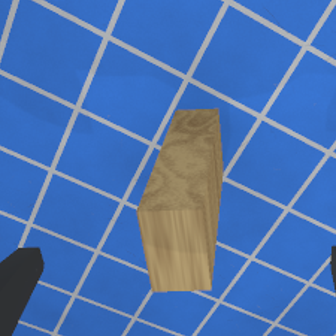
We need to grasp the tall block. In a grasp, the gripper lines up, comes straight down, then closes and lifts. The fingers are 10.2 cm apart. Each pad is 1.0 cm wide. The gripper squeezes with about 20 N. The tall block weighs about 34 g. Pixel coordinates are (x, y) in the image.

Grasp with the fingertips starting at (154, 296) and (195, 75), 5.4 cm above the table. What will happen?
It's held firmly, and lifts cleanly.
